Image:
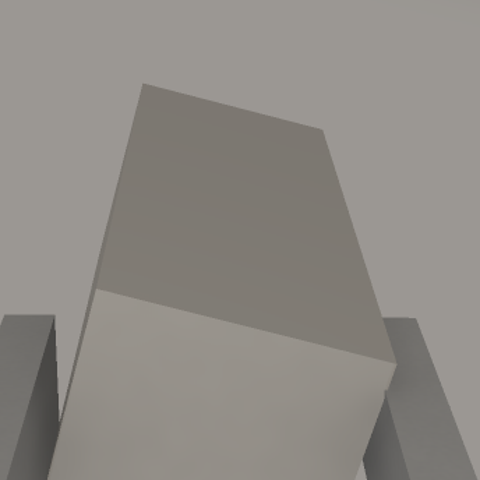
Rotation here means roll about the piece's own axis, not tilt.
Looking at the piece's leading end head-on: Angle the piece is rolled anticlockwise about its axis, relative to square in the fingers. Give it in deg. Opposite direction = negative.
15
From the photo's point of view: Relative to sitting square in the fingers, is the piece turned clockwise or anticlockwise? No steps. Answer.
Clockwise
